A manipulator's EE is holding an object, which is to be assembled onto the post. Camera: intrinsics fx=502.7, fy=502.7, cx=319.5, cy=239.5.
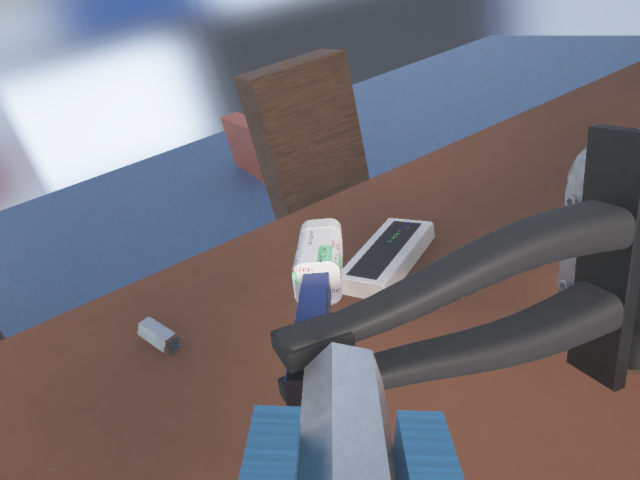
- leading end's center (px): (344, 374)
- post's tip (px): (305, 396)
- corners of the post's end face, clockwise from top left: (283, 381), (322, 378), (326, 410), (288, 412)
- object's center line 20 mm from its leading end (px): (346, 434)
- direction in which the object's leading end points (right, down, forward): [0.02, -0.34, 0.94]
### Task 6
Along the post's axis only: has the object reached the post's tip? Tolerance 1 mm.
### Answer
yes
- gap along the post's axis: 0.7 mm
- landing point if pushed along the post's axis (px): (344, 373)
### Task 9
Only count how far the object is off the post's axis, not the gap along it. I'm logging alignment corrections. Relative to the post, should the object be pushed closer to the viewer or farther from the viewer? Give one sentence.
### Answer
It should be pushed farther from the viewer.
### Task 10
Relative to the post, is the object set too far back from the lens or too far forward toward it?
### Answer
Too far forward toward the lens, 7.4 mm.
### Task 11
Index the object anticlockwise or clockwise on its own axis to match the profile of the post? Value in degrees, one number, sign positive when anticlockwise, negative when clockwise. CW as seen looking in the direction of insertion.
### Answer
18
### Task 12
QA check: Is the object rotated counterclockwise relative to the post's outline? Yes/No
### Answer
No
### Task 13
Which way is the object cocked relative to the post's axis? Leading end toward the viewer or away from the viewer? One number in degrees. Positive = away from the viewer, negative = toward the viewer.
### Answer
2
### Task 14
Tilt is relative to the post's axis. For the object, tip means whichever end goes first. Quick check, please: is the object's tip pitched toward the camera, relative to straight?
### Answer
No
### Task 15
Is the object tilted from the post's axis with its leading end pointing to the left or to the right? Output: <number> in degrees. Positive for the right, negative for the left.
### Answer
-1
